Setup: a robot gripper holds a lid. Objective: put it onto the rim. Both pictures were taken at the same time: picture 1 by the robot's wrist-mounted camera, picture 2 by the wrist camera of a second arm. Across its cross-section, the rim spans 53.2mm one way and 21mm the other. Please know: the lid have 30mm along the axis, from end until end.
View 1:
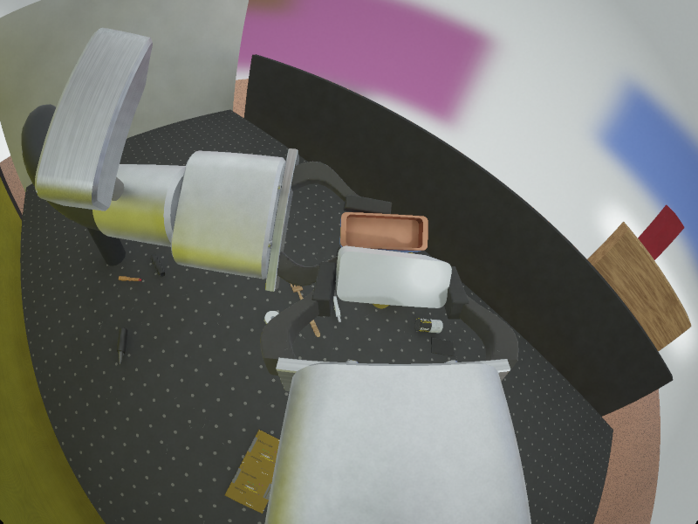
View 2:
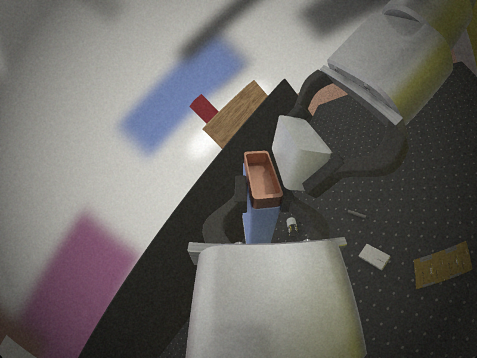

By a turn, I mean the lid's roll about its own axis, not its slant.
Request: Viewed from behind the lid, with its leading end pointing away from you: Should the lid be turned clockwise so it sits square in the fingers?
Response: no
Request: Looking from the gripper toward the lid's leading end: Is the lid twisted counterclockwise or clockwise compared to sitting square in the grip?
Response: clockwise
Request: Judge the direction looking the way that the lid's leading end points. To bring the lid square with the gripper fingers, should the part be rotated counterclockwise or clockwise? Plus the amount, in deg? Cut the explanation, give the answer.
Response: counterclockwise, 5.3 degrees
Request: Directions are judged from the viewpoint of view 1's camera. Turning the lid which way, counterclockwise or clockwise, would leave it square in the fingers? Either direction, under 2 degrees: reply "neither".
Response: counterclockwise
